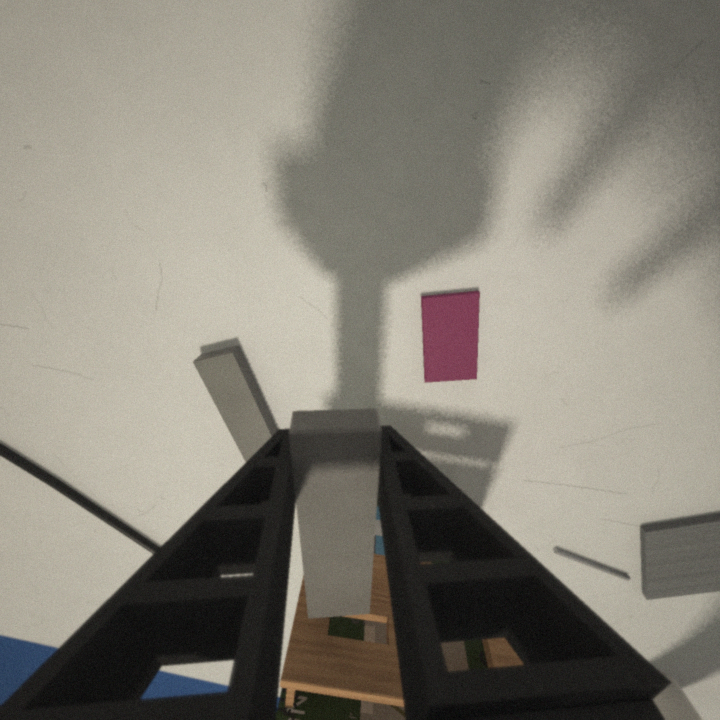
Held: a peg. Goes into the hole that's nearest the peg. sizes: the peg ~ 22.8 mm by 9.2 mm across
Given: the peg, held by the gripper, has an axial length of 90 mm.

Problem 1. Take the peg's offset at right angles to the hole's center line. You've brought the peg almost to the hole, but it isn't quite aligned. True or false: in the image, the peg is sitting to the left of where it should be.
True
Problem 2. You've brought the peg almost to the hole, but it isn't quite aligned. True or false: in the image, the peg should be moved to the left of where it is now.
False
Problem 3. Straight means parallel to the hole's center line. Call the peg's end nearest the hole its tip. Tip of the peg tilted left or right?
Right
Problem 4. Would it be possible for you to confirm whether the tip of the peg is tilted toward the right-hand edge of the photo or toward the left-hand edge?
It is tilted toward the right-hand edge.
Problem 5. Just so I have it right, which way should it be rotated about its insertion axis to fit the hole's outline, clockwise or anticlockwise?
Clockwise
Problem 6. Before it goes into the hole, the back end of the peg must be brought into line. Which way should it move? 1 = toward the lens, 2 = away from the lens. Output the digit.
2
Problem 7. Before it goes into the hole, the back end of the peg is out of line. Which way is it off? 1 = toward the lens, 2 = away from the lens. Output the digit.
1
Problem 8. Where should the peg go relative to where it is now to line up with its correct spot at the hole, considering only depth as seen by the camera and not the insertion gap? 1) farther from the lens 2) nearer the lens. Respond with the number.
2
